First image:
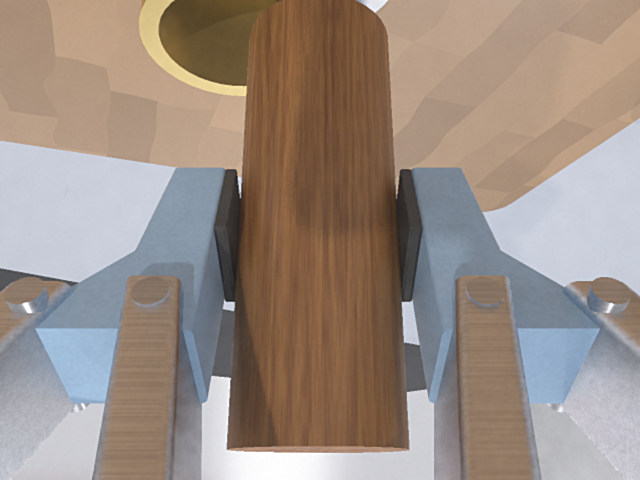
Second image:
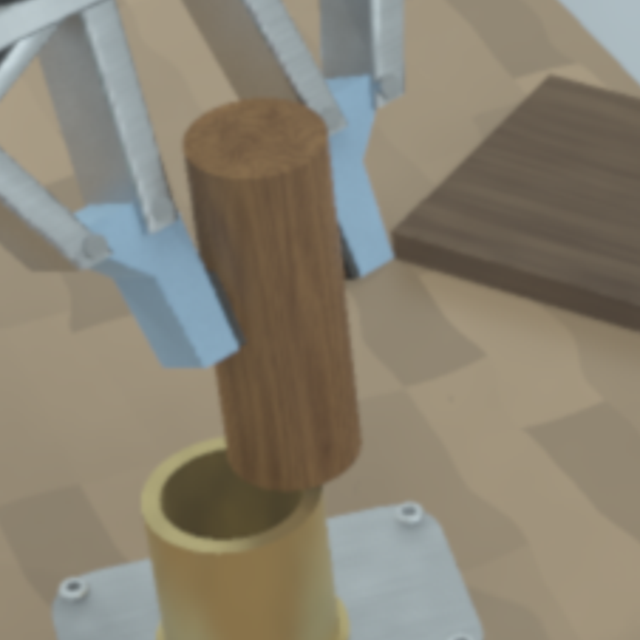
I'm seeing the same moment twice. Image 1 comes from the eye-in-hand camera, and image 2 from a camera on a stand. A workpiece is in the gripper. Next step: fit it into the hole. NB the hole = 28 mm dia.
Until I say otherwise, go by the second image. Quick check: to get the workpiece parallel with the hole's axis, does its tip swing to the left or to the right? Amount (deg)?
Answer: 0°
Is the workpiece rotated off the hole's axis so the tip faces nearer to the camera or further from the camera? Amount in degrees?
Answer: 0°
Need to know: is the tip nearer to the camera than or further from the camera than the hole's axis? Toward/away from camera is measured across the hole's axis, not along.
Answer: Further
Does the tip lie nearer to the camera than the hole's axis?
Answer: No
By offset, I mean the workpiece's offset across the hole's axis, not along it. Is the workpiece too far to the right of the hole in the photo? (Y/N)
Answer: Y
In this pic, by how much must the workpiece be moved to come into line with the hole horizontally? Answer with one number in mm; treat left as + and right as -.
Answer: +13.2 mm
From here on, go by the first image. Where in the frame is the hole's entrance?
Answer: (233, 41)
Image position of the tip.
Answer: (318, 45)
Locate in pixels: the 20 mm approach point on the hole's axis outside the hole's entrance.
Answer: (227, 131)
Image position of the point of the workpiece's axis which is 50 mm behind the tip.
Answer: (318, 297)
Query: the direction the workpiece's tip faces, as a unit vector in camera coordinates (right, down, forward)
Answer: [0.00, -0.93, 0.37]
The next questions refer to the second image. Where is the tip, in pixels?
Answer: (294, 447)
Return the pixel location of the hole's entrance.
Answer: (231, 492)
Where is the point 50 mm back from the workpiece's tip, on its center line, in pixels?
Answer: (268, 240)
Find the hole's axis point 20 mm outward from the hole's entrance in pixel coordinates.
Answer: (220, 412)
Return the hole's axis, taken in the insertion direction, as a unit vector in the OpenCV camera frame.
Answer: [0.03, 0.79, 0.62]
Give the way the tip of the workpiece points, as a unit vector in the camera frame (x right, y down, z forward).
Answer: [0.03, 0.79, 0.62]
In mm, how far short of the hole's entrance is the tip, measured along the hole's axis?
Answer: 1.1 mm
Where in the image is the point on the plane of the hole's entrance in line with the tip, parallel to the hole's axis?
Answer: (295, 451)
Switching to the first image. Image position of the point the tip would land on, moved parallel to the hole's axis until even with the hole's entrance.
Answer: (318, 40)
